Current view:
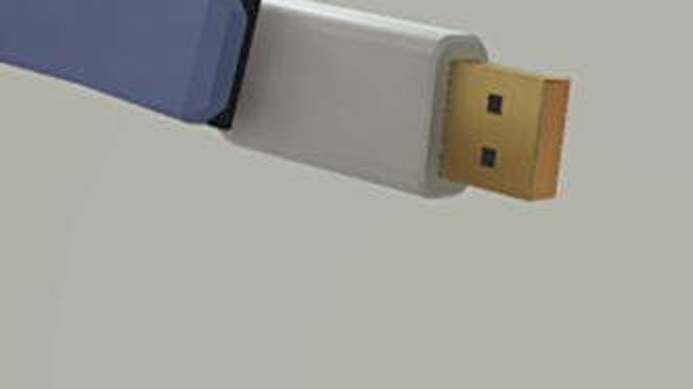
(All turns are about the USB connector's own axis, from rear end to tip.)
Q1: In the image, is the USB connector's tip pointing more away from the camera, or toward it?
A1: toward
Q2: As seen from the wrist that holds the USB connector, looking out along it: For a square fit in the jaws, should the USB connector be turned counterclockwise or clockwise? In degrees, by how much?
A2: counterclockwise, 7 deg
